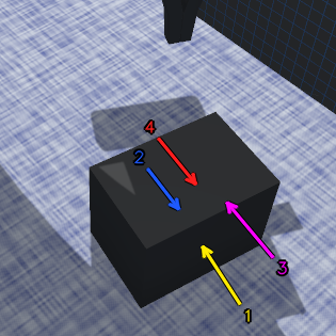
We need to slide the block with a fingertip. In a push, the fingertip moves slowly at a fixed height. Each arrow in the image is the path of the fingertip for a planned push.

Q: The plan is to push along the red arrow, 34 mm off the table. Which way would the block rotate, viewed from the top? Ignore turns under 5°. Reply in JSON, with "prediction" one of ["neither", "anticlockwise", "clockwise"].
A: {"prediction": "clockwise"}

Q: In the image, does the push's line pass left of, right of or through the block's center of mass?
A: Right of it

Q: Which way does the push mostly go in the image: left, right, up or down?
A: down

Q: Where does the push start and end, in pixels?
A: From (158, 138) to (195, 183)
